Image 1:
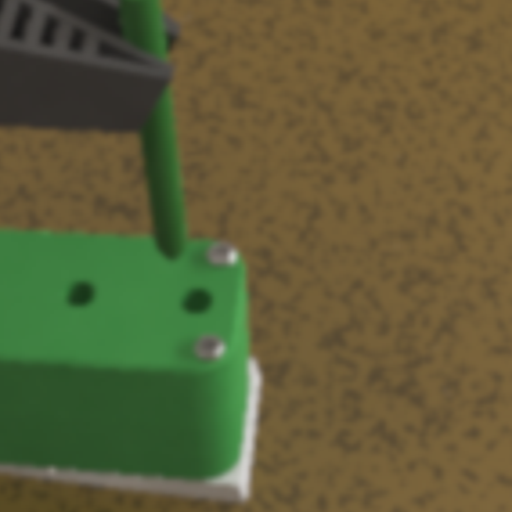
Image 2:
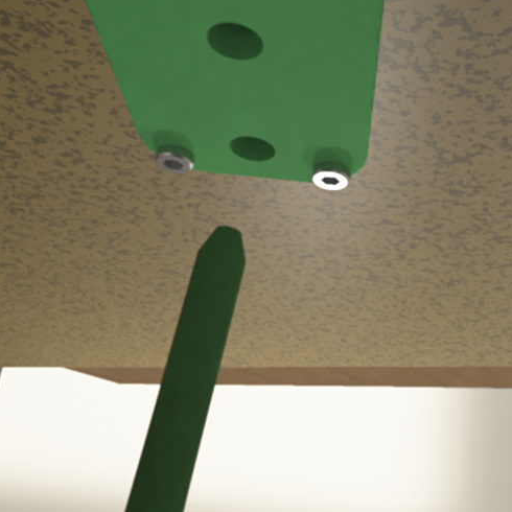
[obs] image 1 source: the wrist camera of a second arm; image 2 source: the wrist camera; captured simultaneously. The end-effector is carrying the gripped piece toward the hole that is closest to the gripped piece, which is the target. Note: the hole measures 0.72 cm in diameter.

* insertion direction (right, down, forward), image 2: [0.09, -0.89, 0.44]
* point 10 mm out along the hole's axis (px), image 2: (241, 206)
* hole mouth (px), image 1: (196, 300)

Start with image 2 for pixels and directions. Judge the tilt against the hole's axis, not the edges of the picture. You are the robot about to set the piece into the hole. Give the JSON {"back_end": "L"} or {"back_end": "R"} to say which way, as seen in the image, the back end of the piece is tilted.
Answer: {"back_end": "L"}

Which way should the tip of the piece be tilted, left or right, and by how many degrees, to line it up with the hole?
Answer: Left, 4 degrees
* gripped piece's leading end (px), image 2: (228, 231)
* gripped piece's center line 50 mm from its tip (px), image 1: (150, 86)
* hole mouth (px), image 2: (252, 149)

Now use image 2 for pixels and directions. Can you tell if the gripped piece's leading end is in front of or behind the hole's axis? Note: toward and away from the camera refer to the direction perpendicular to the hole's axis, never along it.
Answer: in front

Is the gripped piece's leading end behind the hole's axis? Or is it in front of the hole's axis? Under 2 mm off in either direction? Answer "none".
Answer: in front
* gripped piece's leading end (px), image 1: (173, 253)

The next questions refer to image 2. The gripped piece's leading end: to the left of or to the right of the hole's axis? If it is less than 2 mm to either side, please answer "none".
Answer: none
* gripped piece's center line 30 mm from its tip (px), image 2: (171, 445)
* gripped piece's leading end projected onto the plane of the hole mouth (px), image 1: (178, 301)
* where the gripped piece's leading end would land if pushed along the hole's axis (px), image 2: (247, 135)
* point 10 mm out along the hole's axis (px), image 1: (193, 271)
